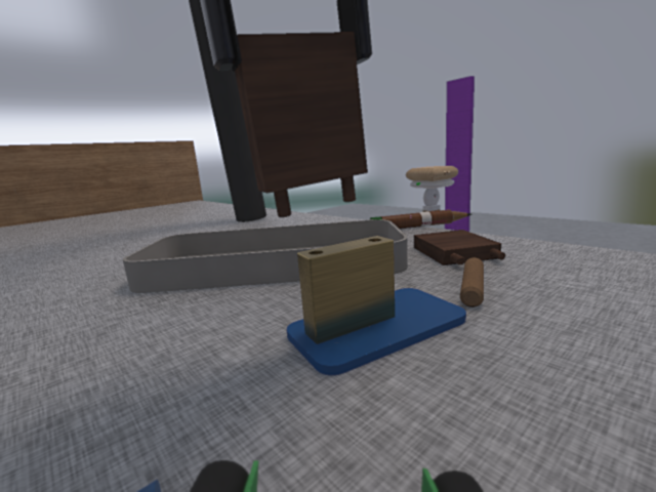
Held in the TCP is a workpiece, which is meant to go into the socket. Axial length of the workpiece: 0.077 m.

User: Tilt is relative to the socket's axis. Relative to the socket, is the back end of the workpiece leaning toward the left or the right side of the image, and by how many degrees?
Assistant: Toward the left side, 3.9 degrees
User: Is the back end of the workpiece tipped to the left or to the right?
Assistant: left
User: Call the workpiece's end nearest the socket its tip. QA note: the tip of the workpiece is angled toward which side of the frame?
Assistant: Right
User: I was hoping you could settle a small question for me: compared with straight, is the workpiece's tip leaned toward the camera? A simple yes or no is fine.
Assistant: No
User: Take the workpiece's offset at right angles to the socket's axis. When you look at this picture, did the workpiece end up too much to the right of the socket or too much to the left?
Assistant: left
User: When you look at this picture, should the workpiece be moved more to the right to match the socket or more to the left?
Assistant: right
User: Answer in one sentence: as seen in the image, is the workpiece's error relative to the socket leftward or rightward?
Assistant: Its error is leftward.
